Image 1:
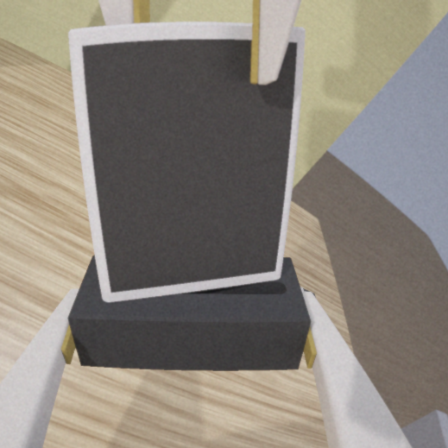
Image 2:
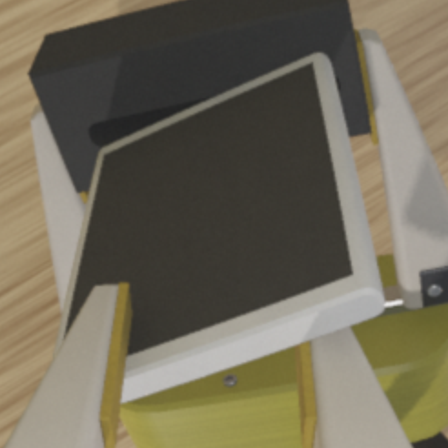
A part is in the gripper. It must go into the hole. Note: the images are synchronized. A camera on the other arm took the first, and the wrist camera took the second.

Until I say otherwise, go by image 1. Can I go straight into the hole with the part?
No. Twist the part 13.1° clockwise, as seen from its back end. Then guide it straight in.

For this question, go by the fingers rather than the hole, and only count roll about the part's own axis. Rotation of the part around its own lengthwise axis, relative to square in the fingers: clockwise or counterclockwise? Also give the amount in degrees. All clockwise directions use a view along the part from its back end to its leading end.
26.2° counterclockwise
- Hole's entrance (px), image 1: [194, 287]
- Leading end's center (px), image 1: [194, 286]
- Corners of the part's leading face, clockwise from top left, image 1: [105, 293], [273, 271], [278, 279], [106, 302]
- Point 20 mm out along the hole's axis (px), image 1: [195, 243]
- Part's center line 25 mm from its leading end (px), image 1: [193, 230]
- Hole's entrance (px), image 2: [212, 110]
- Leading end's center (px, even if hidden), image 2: [211, 110]
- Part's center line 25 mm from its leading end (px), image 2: [209, 159]
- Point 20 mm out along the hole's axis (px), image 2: [211, 147]
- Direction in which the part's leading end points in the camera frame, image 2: [0.03, -0.61, 0.79]
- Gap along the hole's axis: 0.3 mm
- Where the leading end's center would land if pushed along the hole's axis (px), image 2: [211, 110]
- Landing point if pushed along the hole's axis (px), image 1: [194, 287]
